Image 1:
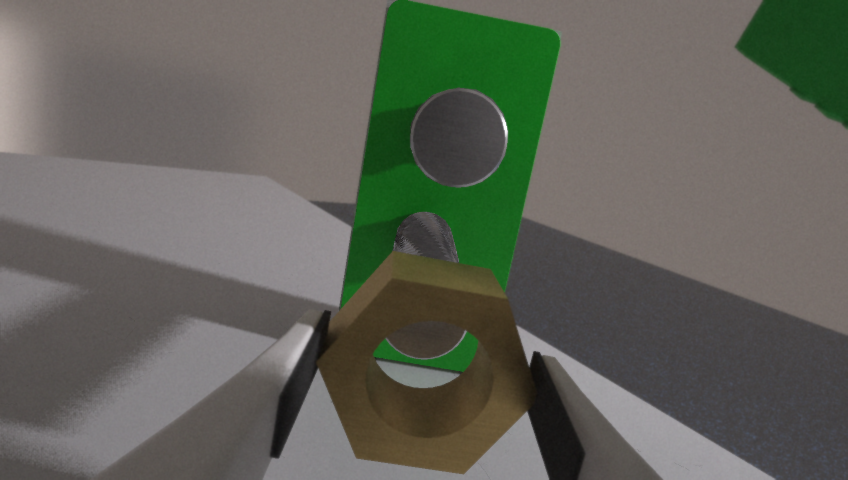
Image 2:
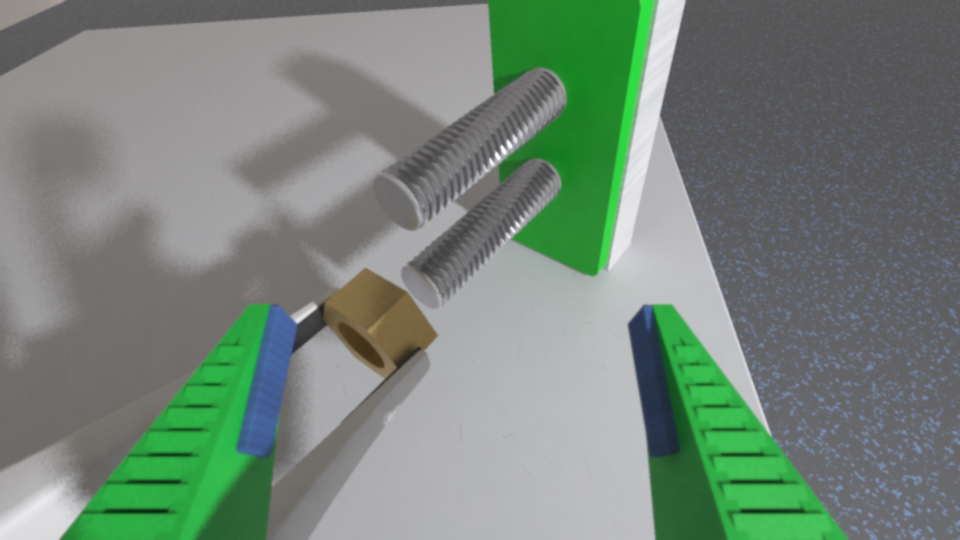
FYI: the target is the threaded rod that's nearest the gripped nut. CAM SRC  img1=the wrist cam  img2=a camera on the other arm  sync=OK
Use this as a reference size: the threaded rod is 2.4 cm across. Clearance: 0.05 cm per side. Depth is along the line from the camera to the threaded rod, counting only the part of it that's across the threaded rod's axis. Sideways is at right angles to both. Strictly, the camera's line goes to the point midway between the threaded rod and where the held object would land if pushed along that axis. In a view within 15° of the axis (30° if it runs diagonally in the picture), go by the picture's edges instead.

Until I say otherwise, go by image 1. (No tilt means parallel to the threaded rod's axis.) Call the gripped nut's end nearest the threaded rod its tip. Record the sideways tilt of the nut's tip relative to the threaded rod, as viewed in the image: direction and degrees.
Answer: Left, 3°
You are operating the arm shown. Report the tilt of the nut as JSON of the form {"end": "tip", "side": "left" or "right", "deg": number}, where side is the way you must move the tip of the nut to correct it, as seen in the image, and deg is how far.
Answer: {"end": "tip", "side": "right", "deg": 3}
